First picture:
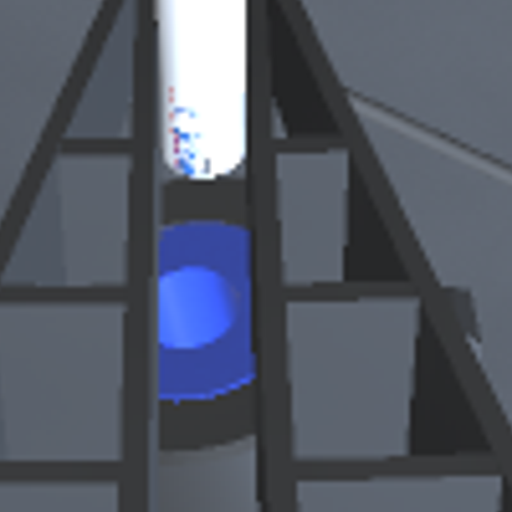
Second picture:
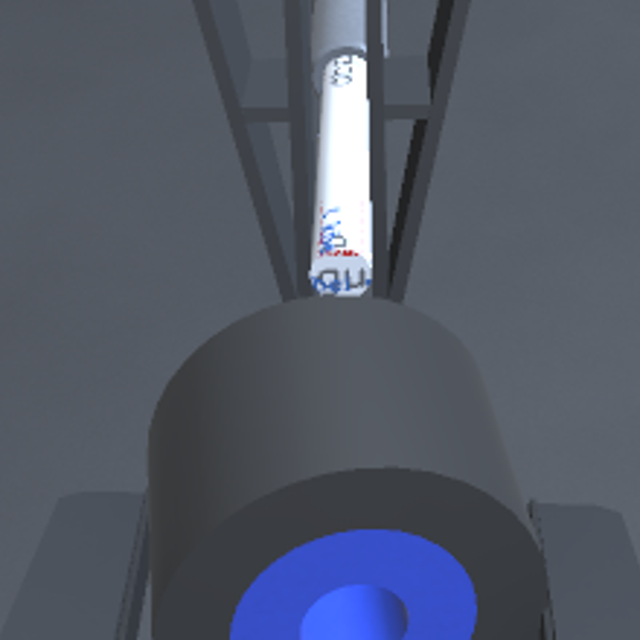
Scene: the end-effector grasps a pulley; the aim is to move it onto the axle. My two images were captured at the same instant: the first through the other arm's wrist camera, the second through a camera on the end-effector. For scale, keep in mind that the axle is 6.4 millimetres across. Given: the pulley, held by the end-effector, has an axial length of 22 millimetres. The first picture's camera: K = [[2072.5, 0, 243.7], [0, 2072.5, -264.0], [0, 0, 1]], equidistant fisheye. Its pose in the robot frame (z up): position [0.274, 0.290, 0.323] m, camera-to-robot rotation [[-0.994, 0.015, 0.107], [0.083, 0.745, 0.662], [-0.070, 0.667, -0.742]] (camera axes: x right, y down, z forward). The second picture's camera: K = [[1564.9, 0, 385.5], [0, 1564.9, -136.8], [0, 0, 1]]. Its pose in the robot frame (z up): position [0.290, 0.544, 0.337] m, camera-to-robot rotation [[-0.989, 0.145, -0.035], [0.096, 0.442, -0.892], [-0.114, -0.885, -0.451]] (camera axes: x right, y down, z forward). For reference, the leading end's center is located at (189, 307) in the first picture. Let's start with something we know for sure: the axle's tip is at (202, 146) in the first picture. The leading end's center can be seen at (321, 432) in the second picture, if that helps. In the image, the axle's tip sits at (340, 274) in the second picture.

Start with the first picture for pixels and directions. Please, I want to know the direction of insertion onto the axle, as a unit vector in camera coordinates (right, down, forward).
[0.01, -0.80, -0.60]
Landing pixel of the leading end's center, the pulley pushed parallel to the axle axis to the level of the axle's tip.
(185, 135)
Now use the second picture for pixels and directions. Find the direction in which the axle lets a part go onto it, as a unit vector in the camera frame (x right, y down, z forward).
[0.00, -0.37, 0.93]
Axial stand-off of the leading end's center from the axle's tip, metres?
0.0219 m
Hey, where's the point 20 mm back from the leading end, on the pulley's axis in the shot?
(351, 609)
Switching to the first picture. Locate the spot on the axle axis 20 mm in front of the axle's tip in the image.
(205, 304)
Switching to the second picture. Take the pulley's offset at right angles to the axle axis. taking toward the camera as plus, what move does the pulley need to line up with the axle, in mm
+1.2 mm
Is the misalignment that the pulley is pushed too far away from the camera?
Yes
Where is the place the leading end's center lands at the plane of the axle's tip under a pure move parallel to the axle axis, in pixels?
(328, 283)
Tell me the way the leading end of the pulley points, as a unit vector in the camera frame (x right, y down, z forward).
[-0.16, -0.36, 0.92]
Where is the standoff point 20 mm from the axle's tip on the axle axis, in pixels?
(336, 408)
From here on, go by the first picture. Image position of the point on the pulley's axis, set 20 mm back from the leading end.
(225, 435)
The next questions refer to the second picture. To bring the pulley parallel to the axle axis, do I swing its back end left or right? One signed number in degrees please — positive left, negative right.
9
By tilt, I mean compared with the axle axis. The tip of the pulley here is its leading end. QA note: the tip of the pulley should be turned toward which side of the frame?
Right
